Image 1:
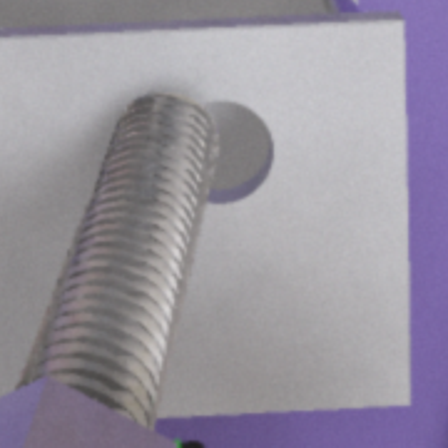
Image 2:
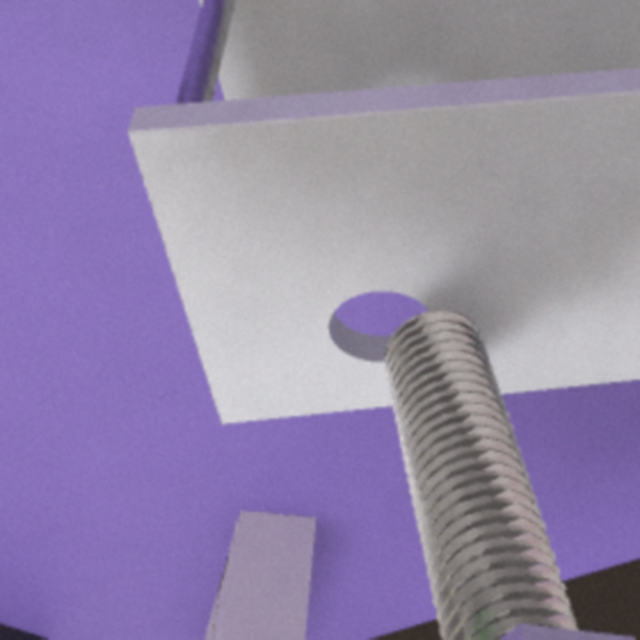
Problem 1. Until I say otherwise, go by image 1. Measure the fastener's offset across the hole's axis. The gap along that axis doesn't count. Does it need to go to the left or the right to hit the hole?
right
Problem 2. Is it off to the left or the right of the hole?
left
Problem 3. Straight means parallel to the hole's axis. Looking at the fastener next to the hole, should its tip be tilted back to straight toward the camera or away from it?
Its tip should be tilted back away from the camera.
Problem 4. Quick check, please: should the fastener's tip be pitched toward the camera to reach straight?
No
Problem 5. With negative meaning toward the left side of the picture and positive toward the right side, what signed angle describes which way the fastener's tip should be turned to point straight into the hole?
-11°
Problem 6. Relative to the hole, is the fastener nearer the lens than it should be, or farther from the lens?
Nearer
